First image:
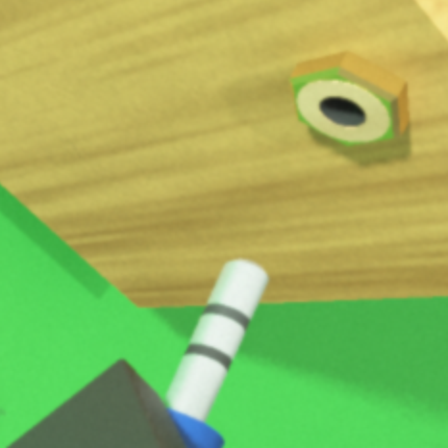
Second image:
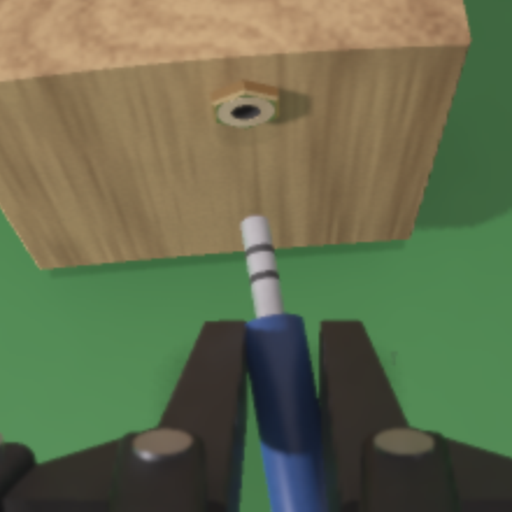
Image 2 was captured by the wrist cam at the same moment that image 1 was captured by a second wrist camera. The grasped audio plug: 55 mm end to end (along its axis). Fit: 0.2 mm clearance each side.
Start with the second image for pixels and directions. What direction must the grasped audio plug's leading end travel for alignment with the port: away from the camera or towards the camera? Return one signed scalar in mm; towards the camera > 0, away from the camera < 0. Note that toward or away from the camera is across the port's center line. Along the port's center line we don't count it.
0.8
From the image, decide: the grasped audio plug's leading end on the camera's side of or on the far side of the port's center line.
far side
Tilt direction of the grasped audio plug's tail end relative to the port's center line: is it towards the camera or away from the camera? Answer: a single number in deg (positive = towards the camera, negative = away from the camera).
1
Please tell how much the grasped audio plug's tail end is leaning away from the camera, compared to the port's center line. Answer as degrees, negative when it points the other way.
-1
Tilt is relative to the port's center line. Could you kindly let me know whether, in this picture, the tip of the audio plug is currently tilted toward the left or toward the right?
The tip is tilted toward the left.
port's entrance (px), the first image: (342, 111)
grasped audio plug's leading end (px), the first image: (248, 267)
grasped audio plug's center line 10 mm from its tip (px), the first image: (198, 380)
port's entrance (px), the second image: (245, 112)
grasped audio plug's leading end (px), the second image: (254, 219)
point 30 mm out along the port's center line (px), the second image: (263, 335)
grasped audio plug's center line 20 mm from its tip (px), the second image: (281, 373)
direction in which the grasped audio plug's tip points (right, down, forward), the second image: [-0.17, -0.95, 0.25]
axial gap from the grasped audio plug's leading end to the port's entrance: 14.8 mm
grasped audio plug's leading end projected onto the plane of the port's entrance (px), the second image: (246, 115)
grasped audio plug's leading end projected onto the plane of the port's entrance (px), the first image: (334, 113)
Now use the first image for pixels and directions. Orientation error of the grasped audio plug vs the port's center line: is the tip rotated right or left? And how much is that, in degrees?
5° left
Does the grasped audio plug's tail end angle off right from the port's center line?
yes
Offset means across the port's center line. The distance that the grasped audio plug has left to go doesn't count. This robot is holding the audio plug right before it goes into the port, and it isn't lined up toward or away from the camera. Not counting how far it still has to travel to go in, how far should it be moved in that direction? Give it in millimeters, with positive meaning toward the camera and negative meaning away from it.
+0.7 mm
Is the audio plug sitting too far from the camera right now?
Yes
